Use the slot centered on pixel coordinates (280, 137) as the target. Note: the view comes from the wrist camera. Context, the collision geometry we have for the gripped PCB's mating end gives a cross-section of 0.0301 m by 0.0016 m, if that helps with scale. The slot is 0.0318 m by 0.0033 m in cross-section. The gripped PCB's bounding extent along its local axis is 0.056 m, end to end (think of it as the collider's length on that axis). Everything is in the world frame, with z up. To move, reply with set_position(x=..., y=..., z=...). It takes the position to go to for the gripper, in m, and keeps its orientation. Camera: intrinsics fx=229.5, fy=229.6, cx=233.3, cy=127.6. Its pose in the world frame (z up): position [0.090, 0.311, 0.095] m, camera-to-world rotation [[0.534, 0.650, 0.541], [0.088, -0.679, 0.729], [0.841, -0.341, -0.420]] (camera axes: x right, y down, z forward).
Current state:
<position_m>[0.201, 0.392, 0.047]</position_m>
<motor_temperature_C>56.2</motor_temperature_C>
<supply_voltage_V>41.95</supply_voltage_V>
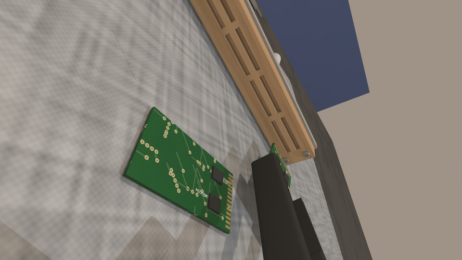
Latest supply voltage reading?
41.95 V
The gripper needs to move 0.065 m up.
set_position(x=0.201, y=0.392, z=0.112)
